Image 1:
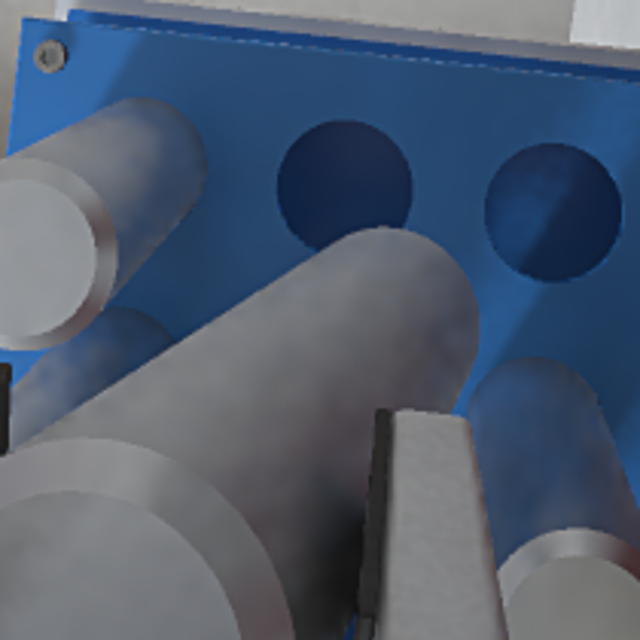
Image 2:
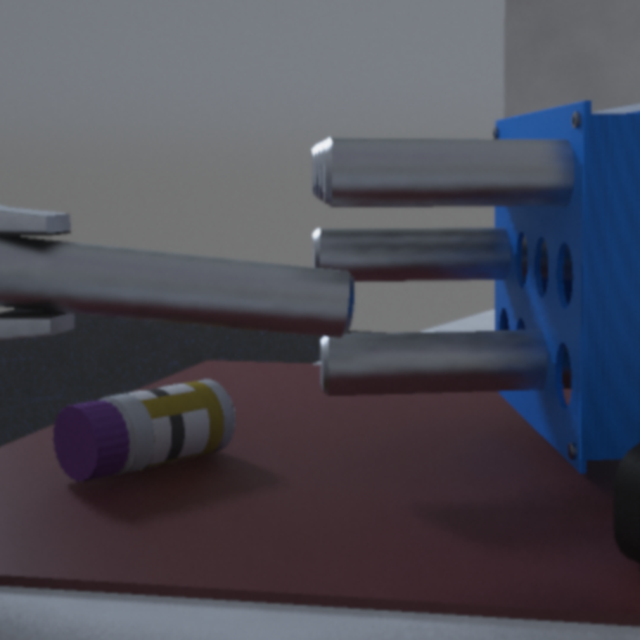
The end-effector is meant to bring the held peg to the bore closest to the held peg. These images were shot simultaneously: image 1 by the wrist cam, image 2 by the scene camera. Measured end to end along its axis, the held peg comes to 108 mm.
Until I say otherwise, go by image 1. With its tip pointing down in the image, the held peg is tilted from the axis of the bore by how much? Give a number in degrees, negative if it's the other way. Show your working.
Tip at [389, 321]
50 mm back along its center line: [304, 416]
If it were straight, that would be at [375, 462]
The difference has a component of 42.5 px up in the image
At about 12.66 px/mm, that's 42.5 / 12.66 = 3.4 mm
Its tail end leans asin(3.4 / 50) = 4° that way, so its tip points down in the image
Final answer: 4

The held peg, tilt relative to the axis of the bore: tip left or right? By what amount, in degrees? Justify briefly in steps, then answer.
Tip at [389, 321]
50 mm back along its center line: [304, 416]
If it were straight, that would be at [375, 462]
The difference has a component of 70.6 px left
At about 12.25 px/mm, that's 70.6 / 12.25 = 5.8 mm
Its tail end leans asin(5.8 / 50) = 7° that way, so its tip points right
Final answer: Right, 7 degrees

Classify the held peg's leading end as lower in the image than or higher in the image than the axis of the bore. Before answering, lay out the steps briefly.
Tip at [389, 321], bore at [344, 189]
Gap along the axis ≈ 66.6 mm
Pushed straight in, it lands at [398, 221]
Its miss has a component of 31.2 px down in the image
Scale that way ≈ 6.67 px/mm
Offset = 31.2 / 6.67 = 4.7 mm
Final answer: Lower
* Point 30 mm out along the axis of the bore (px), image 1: [333, 222]
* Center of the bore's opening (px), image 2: [564, 275]
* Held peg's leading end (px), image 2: [350, 305]
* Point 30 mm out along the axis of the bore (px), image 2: [470, 276]
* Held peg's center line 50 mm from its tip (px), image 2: [183, 288]
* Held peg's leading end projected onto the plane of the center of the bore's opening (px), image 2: [561, 301]
